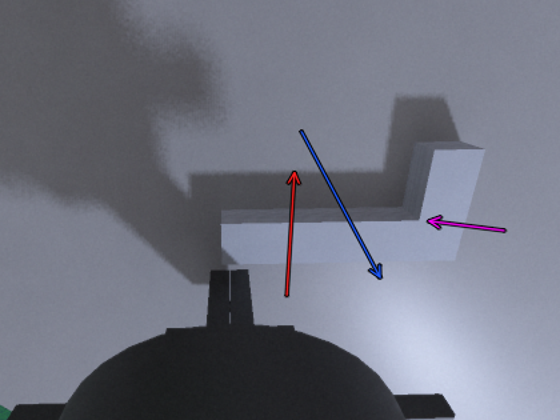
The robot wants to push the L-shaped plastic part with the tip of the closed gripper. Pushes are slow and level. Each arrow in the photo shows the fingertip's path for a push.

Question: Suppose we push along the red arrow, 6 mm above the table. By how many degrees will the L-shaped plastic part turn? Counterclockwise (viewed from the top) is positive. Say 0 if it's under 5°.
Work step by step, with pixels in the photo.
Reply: The push goes from [286, 295] to [294, 172].
In the photo, it goes mostly up.
The center of mass is at [358, 222].
The push's line passes left of the center of mass.
Pushing up, left of the center of mass, turns it clockwise.
Answer: -46
